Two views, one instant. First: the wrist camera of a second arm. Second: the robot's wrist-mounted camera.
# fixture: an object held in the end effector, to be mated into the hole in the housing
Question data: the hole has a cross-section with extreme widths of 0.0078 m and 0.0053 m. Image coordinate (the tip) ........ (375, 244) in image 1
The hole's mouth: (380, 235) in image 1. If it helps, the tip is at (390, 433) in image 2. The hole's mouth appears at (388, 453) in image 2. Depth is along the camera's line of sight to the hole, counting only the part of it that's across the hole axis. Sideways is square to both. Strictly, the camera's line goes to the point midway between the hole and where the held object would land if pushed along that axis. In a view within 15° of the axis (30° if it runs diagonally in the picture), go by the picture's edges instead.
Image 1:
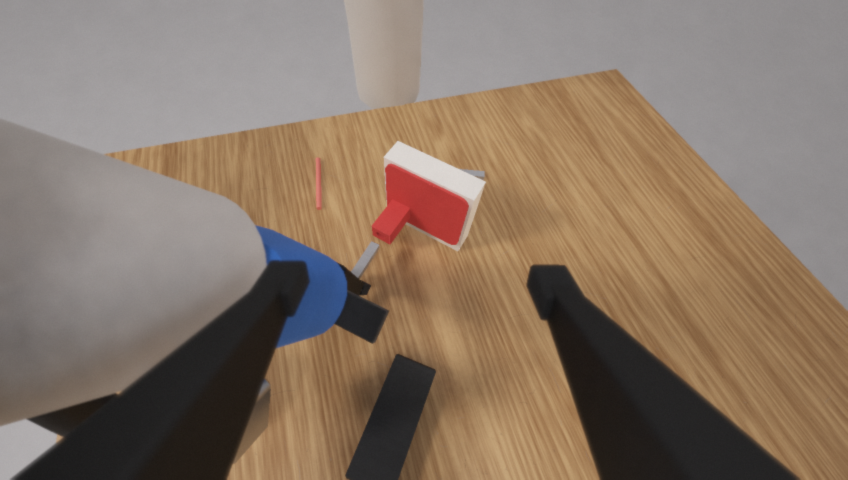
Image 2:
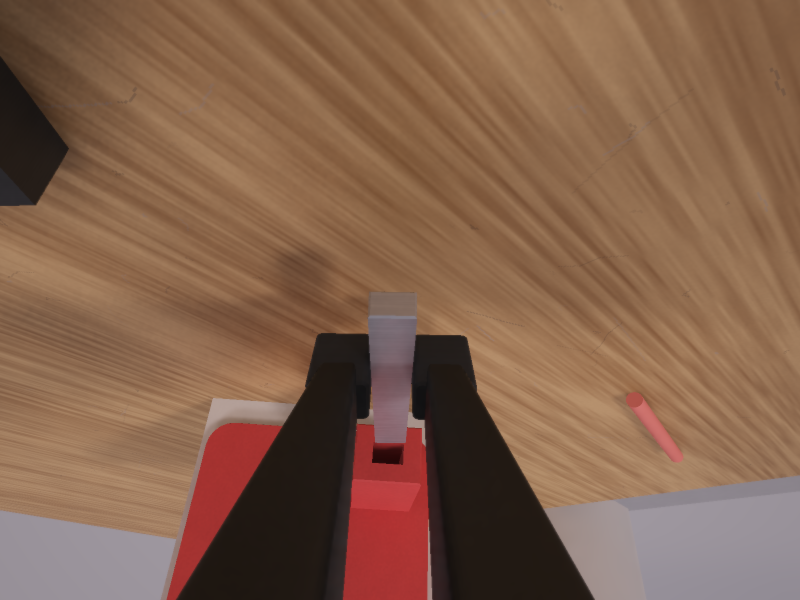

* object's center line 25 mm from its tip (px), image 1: (359, 269)
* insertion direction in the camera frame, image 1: [0.49, -0.74, 0.46]
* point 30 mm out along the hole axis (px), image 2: (397, 408)
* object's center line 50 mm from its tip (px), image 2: (392, 330)
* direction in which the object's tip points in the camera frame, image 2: [-0.02, 0.55, 0.83]
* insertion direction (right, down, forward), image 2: [-0.08, 0.55, 0.83]
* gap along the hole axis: 7 mm
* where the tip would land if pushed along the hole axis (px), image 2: (388, 443)
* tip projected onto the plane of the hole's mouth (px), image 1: (381, 237)
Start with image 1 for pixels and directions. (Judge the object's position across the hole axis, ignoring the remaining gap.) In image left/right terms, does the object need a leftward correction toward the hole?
Yes
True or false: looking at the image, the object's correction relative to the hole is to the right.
False
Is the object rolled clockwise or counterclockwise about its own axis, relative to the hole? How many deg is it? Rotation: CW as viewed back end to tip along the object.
counterclockwise, 2 degrees
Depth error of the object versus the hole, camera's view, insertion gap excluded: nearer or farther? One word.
farther
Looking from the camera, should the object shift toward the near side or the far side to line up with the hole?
Near side
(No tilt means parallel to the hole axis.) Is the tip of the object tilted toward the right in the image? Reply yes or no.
no
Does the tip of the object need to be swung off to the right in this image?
Yes.
